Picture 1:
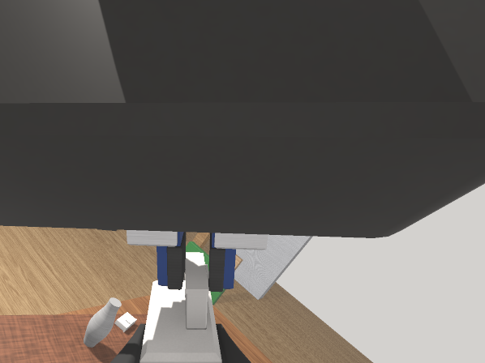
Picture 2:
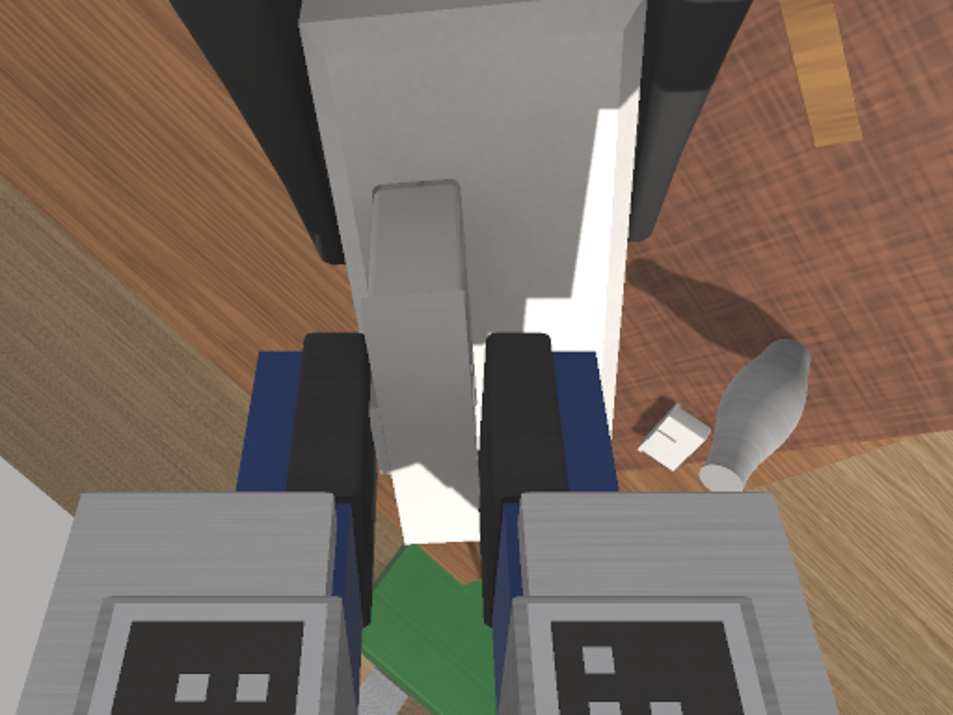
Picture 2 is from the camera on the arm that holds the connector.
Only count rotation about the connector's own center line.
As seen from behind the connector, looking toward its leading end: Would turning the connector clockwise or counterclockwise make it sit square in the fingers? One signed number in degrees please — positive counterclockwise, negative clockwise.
-5.4
